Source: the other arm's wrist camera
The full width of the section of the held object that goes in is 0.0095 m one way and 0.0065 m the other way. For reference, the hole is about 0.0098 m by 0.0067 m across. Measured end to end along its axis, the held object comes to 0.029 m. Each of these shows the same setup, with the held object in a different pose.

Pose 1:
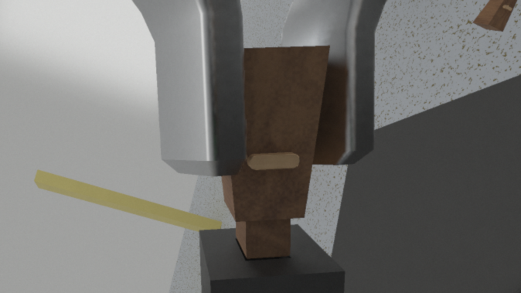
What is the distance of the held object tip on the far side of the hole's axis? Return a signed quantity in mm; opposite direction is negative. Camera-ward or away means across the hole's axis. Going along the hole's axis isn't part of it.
0.0
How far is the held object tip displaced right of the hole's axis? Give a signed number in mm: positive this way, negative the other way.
0.0
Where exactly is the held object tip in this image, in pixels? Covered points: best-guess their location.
(261, 246)

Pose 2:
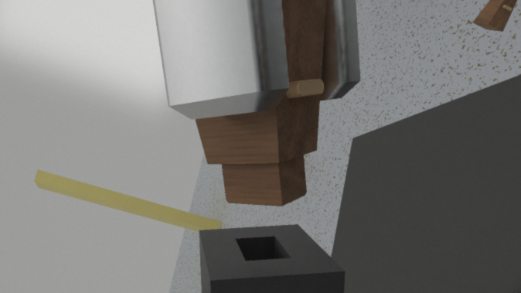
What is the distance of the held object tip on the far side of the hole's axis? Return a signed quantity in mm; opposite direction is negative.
-3.2
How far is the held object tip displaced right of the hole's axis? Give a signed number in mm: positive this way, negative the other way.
0.7
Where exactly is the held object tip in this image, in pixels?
(266, 199)

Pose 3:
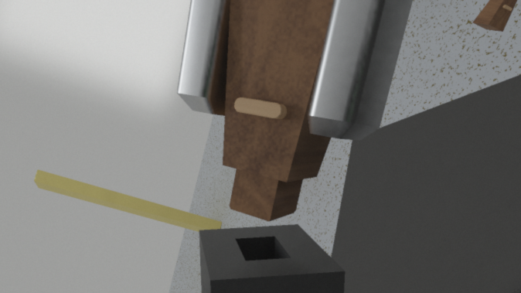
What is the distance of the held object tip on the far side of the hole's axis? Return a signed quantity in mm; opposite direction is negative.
-1.8
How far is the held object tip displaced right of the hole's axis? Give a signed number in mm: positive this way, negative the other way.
0.3
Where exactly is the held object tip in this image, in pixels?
(263, 211)

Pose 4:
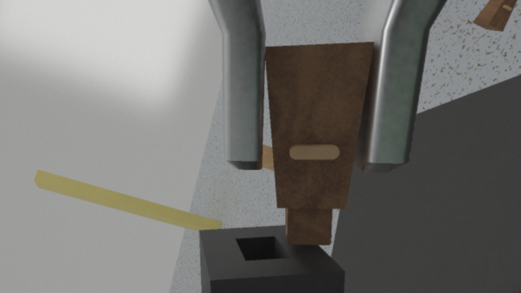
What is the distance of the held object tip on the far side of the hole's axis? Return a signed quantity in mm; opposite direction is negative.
4.6
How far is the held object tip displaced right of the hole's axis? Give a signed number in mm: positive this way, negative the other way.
7.0
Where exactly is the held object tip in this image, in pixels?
(306, 235)

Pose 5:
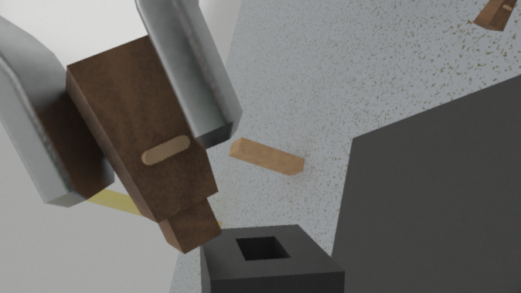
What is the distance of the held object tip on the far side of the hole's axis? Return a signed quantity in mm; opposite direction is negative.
-1.0
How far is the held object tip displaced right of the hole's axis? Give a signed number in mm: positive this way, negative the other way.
-10.4
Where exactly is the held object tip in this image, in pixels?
(193, 239)

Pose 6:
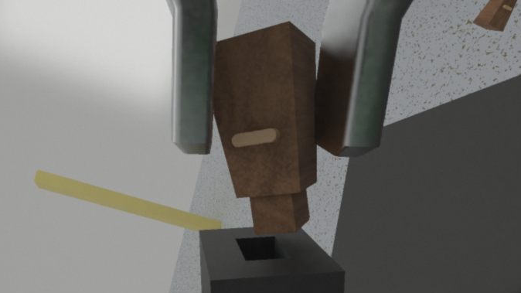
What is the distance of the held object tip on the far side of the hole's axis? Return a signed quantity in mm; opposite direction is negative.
2.9
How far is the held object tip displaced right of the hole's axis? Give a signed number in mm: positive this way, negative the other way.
3.5
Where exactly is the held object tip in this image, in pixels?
(283, 227)

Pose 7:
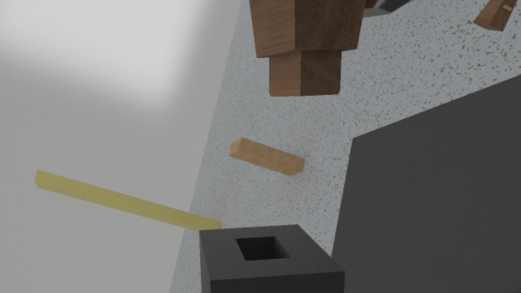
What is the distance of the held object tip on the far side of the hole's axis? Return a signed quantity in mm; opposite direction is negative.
5.1
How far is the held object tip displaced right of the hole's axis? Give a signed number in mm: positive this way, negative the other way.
6.1
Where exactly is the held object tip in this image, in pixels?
(302, 95)

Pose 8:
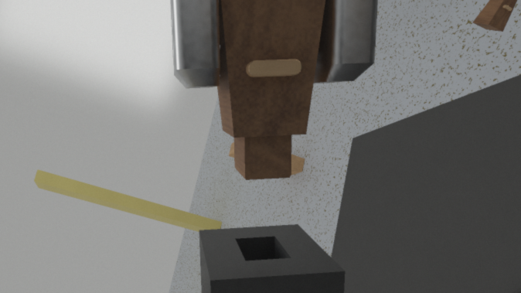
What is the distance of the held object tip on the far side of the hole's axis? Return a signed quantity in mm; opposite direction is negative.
0.0
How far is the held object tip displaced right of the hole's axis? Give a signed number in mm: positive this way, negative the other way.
0.0
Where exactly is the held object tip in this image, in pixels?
(260, 173)
